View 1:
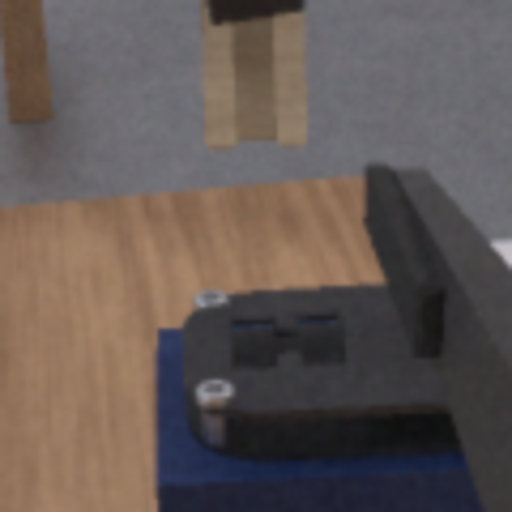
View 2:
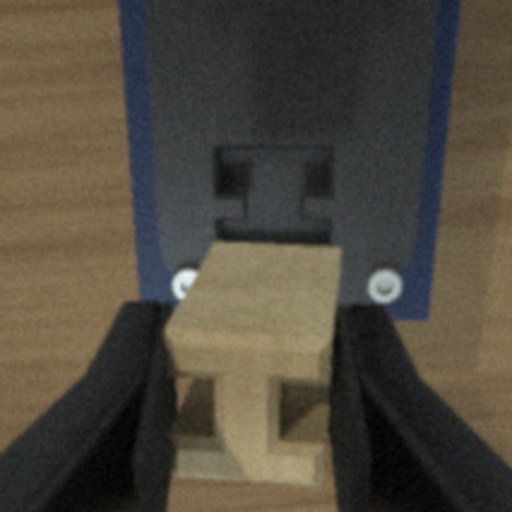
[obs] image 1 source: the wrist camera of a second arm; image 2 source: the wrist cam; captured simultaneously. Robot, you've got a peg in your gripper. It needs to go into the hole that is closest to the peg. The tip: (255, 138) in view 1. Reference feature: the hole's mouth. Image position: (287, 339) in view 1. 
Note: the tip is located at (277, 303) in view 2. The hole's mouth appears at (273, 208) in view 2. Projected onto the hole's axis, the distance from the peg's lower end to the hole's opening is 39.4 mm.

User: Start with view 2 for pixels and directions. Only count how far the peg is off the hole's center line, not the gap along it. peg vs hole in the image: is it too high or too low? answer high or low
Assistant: low
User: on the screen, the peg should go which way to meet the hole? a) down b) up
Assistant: b
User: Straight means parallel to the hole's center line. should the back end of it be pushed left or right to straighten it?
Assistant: right
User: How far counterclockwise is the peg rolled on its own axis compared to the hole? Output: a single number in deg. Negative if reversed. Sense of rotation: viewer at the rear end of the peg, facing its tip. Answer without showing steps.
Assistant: -0.7
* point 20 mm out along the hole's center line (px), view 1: (281, 237)
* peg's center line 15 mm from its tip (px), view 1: (252, 55)
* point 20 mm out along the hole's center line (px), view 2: (275, 240)
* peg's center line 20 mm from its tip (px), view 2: (263, 353)
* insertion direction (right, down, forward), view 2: [-0.01, -0.52, 0.85]
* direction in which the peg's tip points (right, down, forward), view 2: [0.09, -0.50, 0.86]
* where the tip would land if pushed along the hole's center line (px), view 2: (273, 229)
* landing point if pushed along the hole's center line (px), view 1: (267, 340)
